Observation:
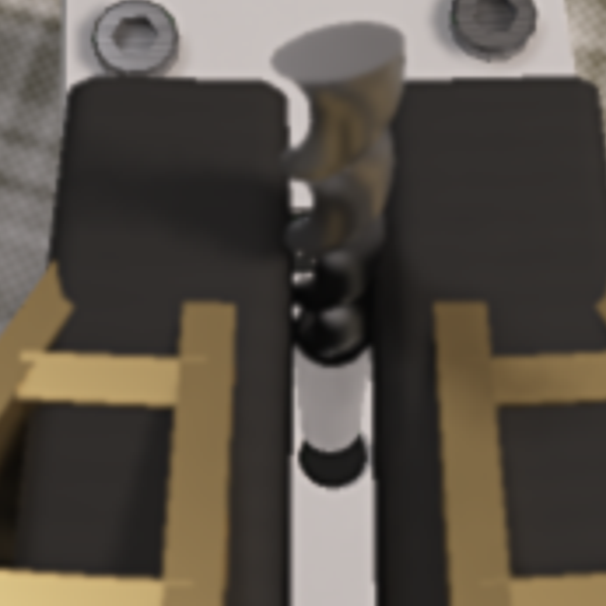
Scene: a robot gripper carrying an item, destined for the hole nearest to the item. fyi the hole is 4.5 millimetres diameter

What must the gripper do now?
It's lined up and straight, so push it straight in.

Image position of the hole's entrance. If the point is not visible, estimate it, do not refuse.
[332, 455]

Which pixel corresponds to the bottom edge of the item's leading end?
[330, 452]

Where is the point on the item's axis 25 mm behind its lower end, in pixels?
[332, 335]

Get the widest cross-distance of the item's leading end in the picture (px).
60

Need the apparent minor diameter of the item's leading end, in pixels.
55

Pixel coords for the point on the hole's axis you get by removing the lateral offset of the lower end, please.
[333, 419]

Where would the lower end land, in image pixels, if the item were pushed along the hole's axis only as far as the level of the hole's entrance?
[329, 459]
